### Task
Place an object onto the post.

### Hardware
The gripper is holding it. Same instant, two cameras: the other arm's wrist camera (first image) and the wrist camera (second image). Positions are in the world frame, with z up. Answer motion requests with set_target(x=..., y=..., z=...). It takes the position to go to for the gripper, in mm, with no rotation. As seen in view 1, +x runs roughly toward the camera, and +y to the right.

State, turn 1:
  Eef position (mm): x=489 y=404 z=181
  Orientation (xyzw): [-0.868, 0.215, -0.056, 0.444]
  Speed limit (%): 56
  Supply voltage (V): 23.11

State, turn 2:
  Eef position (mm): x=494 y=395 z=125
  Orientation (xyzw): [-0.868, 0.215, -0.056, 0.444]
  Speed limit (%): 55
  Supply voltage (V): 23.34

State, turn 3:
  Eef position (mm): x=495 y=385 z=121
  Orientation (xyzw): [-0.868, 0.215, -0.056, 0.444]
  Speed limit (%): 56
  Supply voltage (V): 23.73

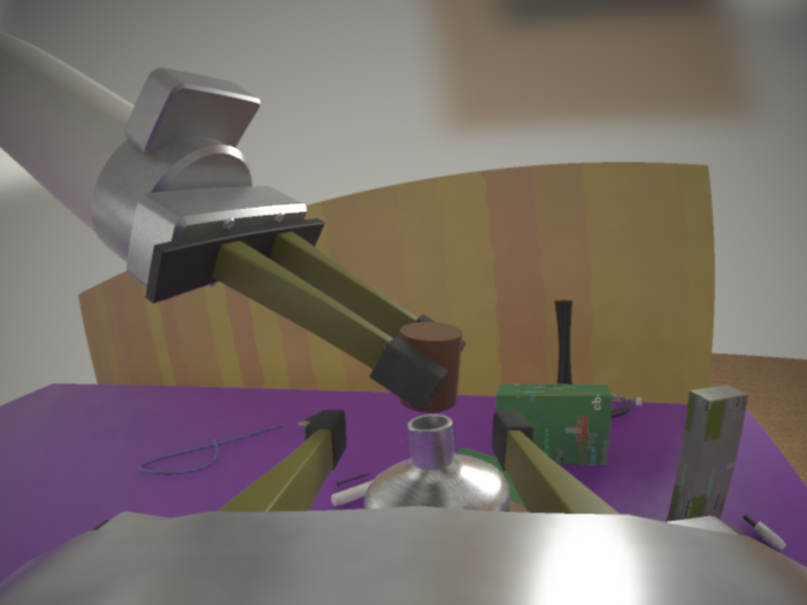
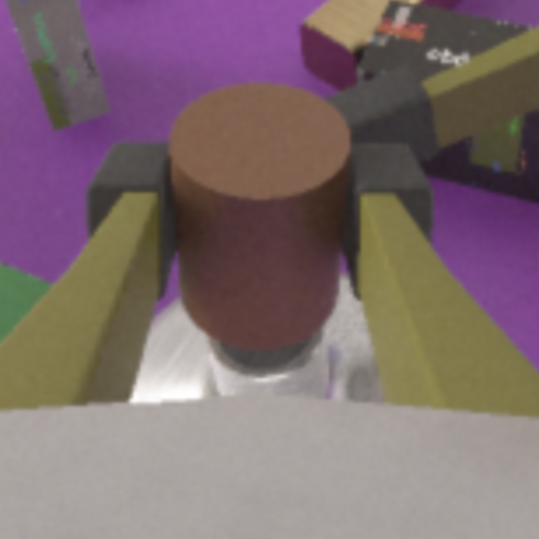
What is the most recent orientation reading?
[-0.868, 0.215, -0.056, 0.444]
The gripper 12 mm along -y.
set_target(x=495, y=373, z=121)
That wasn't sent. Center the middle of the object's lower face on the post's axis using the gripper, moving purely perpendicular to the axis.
set_target(x=495, y=385, z=121)
